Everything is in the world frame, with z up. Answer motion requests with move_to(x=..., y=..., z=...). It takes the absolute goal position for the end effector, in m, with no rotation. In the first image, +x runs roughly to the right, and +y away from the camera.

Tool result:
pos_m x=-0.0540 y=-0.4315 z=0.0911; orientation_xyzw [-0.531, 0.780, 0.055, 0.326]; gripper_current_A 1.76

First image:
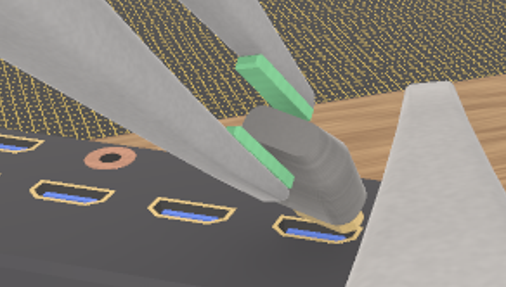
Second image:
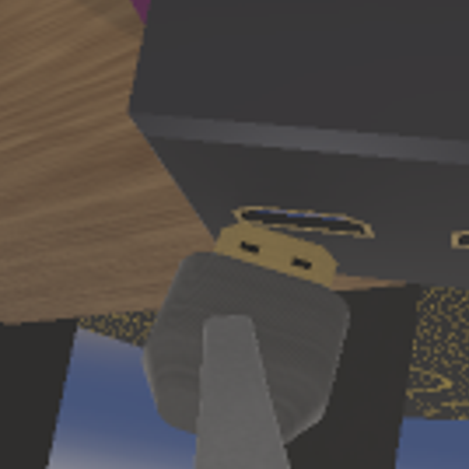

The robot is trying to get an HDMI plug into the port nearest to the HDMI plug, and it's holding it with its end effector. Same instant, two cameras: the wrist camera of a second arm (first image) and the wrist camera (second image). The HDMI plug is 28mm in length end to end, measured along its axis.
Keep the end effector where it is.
move_to(x=-0.0540, y=-0.4315, z=0.0911)
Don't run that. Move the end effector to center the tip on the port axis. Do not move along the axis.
move_to(x=-0.0561, y=-0.4313, z=0.0911)
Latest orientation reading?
[-0.531, 0.780, 0.055, 0.326]
